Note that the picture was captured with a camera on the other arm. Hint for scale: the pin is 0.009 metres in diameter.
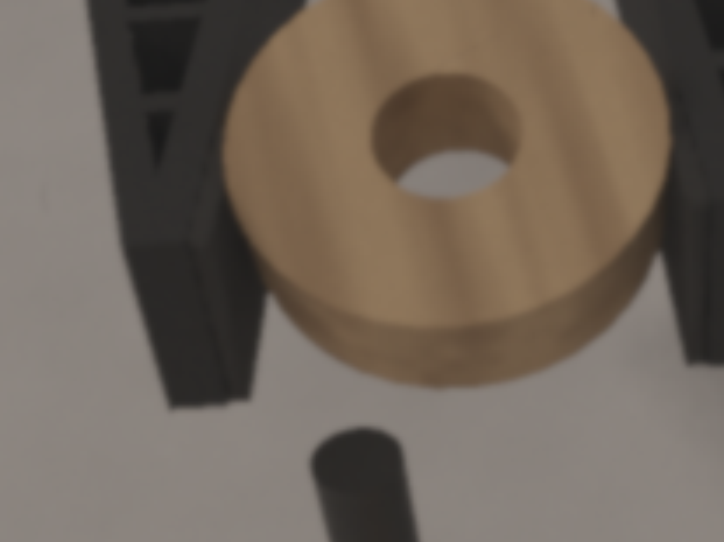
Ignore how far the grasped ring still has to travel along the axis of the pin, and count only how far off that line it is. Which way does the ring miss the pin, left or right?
right

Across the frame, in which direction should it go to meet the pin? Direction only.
left

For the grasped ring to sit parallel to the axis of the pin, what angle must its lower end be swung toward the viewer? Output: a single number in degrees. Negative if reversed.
20

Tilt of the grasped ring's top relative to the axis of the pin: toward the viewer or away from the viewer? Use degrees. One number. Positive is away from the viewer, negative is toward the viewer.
-20
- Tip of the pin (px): (356, 459)
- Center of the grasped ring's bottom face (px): (458, 209)
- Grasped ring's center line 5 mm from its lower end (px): (452, 170)
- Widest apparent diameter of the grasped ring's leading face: 411 px
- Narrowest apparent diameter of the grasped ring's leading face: 342 px
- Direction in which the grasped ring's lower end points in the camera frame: [0.02, 0.36, 0.93]
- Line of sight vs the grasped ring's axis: 36°
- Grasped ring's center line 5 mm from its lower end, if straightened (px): (452, 154)
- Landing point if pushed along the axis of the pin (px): (487, 446)
